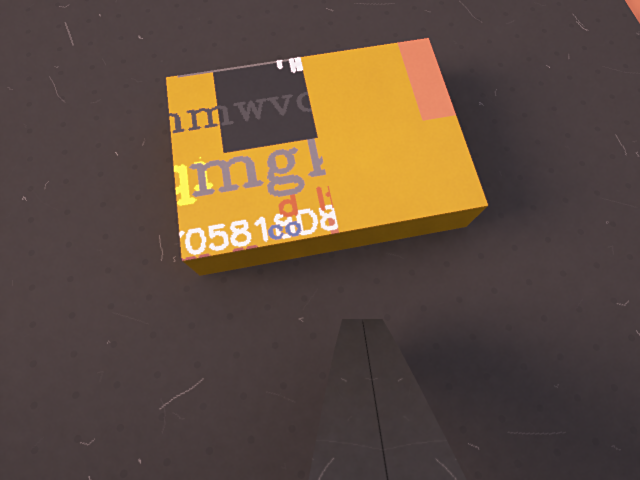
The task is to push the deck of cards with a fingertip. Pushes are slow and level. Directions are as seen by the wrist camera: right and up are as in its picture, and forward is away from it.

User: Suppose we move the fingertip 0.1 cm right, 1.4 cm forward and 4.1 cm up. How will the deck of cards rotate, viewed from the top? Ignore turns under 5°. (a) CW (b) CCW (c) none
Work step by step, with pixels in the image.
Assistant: The push goes from [360, 340] to [358, 190].
In the image, it goes mostly up.
The center of mass is at [318, 152].
The push's line passes right of the center of mass.
Pushing up, right of the center of mass, turns it counterclockwise.
Answer: b
